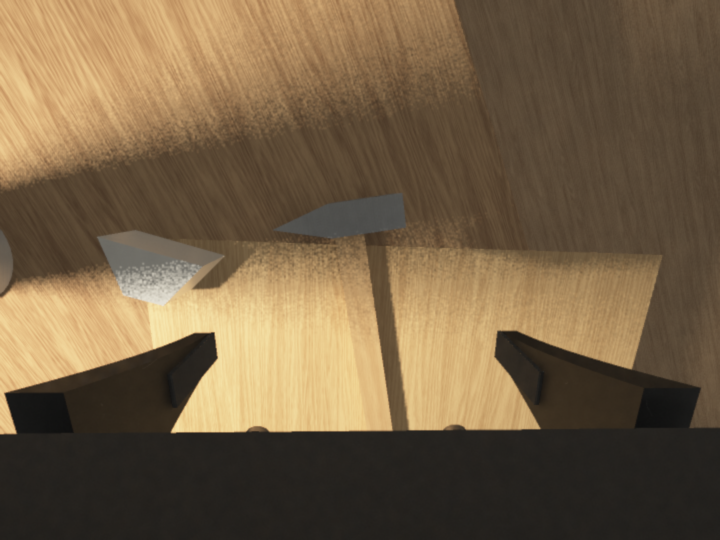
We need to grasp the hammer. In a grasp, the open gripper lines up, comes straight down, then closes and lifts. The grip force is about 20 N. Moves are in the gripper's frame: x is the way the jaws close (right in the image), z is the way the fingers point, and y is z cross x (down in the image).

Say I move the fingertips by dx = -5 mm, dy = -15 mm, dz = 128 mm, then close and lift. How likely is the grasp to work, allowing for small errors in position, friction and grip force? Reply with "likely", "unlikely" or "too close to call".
too close to call
